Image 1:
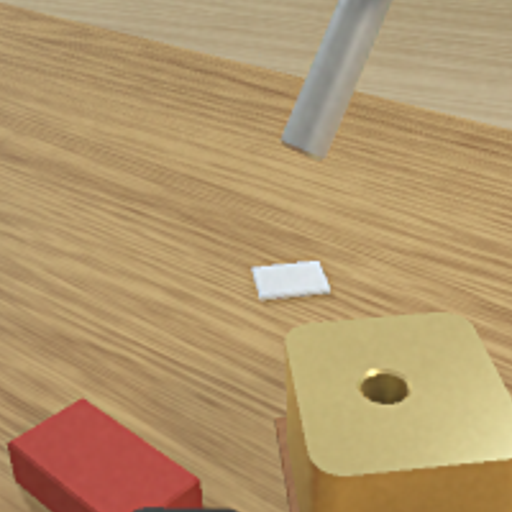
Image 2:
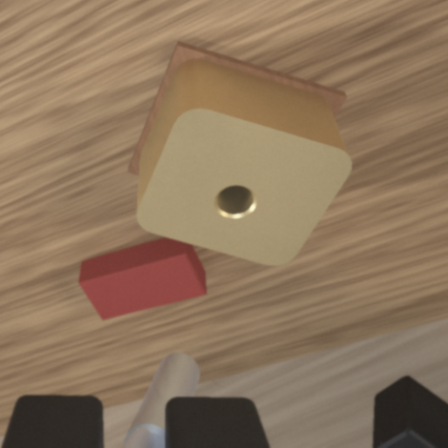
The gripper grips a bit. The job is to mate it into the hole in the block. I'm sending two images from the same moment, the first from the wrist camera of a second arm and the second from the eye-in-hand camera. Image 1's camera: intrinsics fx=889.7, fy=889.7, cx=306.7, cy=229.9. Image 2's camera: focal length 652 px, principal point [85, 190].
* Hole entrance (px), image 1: [384, 385]
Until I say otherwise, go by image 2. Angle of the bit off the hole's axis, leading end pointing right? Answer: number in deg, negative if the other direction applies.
6
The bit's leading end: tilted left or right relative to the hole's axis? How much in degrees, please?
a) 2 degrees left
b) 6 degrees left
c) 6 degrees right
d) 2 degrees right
c
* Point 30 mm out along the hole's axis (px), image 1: [392, 252]
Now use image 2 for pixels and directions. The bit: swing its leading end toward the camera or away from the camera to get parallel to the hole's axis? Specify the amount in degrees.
Toward, 32 degrees
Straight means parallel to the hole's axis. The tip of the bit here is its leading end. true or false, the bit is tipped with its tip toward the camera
false
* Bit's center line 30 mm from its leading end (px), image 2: [156, 432]
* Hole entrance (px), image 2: [235, 201]
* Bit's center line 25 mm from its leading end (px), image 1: [357, 20]
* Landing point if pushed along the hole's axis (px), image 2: [177, 232]
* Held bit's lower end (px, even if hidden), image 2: [179, 370]
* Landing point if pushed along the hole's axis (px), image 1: [301, 360]
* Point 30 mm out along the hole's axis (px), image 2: [246, 285]
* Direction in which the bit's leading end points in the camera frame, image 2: [0.27, -0.08, 0.96]
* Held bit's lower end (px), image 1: [300, 153]
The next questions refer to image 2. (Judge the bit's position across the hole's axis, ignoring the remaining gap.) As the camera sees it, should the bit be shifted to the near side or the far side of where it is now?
the near side
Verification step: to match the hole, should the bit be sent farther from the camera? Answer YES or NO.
NO
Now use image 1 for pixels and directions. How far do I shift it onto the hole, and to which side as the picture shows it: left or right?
16.5 mm to the right
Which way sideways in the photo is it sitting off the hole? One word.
left
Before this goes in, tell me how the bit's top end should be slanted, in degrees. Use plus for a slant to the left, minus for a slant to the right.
+22°
